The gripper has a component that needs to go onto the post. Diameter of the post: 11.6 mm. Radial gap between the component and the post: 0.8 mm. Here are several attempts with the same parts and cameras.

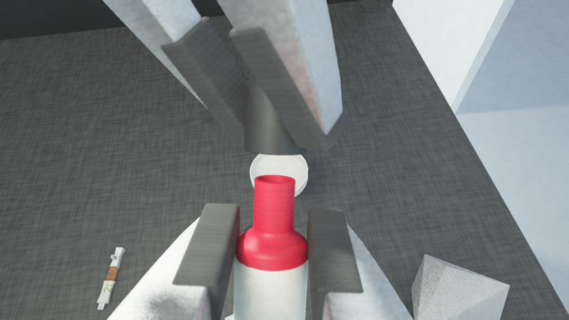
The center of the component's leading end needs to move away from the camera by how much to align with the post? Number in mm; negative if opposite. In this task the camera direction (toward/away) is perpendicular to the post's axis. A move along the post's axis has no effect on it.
0
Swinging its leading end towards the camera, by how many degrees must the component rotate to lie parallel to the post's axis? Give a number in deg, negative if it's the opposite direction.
0
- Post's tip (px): (275, 178)
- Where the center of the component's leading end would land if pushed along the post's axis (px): (275, 178)

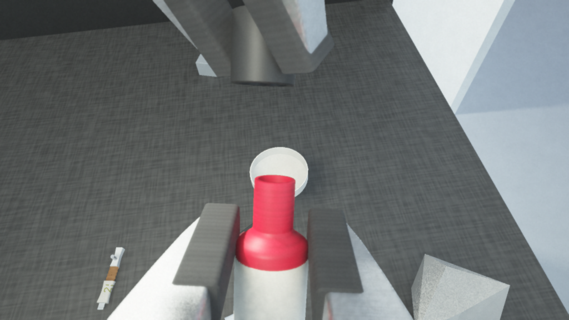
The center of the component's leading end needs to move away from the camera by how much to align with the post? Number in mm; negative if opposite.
-3
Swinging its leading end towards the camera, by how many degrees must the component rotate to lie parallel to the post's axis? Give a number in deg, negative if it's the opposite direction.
0
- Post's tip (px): (275, 178)
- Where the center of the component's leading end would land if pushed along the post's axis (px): (259, 176)

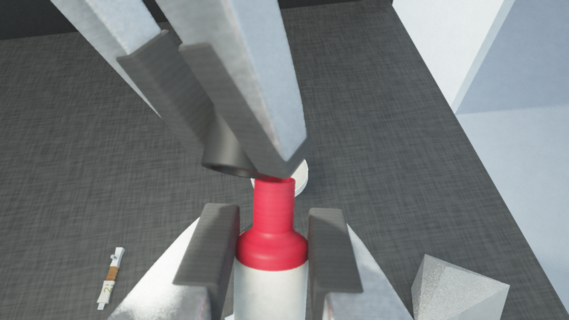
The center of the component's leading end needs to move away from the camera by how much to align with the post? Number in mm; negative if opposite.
8
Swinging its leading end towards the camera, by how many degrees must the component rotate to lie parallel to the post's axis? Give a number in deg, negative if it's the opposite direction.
-19
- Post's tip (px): (275, 178)
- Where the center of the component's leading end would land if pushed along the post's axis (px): (235, 184)

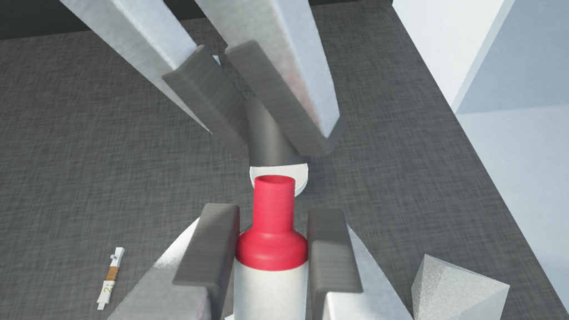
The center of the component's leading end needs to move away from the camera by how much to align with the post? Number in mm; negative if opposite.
-2
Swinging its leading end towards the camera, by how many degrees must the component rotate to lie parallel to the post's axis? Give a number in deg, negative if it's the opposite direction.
-6
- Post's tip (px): (275, 178)
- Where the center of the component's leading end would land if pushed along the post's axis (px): (280, 177)

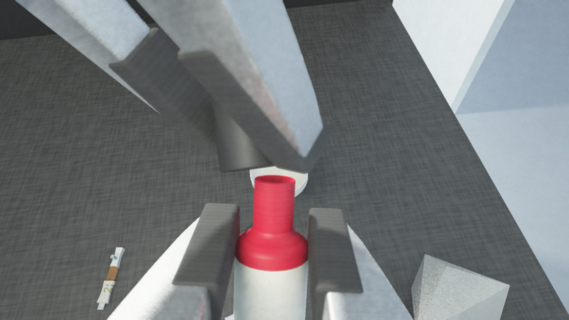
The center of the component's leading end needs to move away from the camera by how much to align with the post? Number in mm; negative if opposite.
11
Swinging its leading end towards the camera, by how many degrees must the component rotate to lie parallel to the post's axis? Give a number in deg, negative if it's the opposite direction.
-12
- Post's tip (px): (275, 178)
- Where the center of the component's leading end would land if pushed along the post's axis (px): (255, 187)

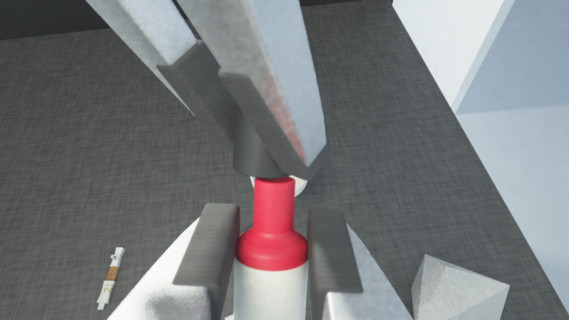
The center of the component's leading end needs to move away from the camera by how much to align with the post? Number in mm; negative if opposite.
-3
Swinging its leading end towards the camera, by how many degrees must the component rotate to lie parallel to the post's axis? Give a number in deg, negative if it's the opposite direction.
4
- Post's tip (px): (275, 178)
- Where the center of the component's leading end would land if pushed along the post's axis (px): (262, 175)

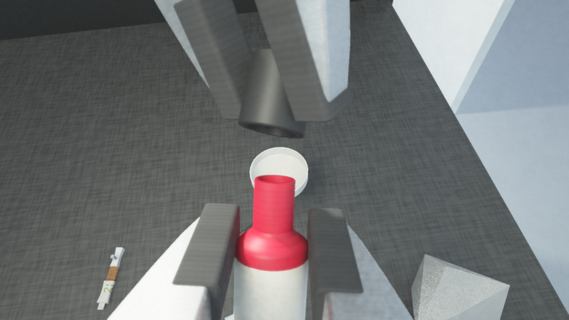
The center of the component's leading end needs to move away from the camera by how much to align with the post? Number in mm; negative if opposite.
5
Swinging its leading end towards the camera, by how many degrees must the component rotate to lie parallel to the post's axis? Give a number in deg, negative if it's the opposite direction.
-13
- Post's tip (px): (275, 178)
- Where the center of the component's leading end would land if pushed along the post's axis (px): (269, 182)

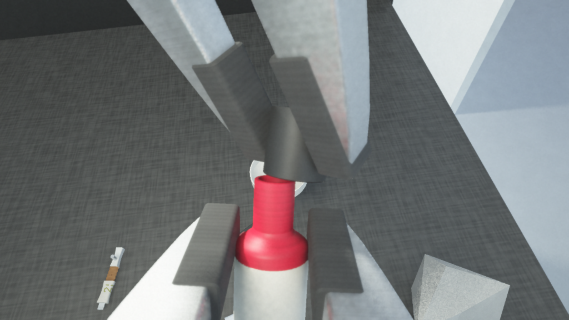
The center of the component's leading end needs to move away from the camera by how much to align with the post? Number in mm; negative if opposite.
0
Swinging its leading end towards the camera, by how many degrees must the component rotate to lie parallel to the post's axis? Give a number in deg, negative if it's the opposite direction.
-3
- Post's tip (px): (275, 178)
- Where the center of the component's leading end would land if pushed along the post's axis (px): (294, 179)
